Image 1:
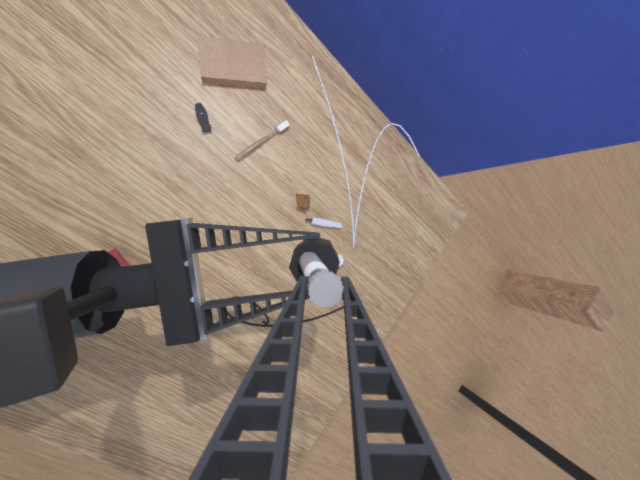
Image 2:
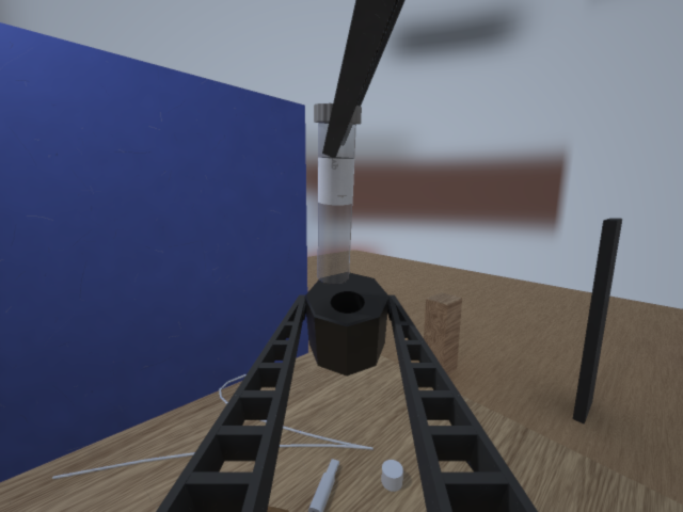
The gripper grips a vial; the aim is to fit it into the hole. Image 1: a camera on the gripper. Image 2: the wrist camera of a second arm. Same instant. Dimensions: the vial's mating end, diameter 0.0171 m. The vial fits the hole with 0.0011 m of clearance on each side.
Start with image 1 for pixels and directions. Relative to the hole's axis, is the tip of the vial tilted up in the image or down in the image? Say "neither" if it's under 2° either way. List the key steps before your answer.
Tip at [308, 261]
50 mm back along its center line: [317, 275]
If it were straight, that would be at [304, 274]
The difference has a component of 1.3 px down in the image
At about 1.36 px/mm, that's 1.3 / 1.36 = 1.0 mm
Its rear end leans asin(1.0 / 50) = 1° that way, so its tip points up in the image
Final answer: neither
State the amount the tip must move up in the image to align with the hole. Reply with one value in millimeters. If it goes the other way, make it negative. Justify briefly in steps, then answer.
Tip at [308, 261], hole at [307, 266]
Gap along the axis ≈ 14.0 mm
Pushed straight in, it lands at [309, 258]
Its miss has a component of 8.4 px up in the image
Scale that way ≈ 1.04 px/mm
Offset = 8.4 / 1.04 = 8.1 mm
Final answer: -8.1
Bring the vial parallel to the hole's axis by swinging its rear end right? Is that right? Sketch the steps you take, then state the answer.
Tip at [308, 261]
50 mm back along its center line: [317, 275]
If it were straight, that would be at [304, 274]
The difference has a component of 12.6 px right
At about 1.39 px/mm, that's 12.6 / 1.39 = 9.1 mm
Its rear end leans asin(9.1 / 50) = 10° that way, so its tip points left
Final answer: No
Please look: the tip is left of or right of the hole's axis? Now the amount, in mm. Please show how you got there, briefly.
Tip at [308, 261], hole at [307, 266]
Gap along the axis ≈ 14.0 mm
Pushed straight in, it lands at [309, 258]
Its miss has a component of 2.0 px right
Scale that way ≈ 1.05 px/mm
Offset = 2.0 / 1.05 = 1.9 mm
Final answer: 1.9 mm right
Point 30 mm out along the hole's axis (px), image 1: [305, 274]
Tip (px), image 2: [333, 278]
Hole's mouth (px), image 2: [347, 301]
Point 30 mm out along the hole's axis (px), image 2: [347, 256]
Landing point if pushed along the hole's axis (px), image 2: [333, 298]
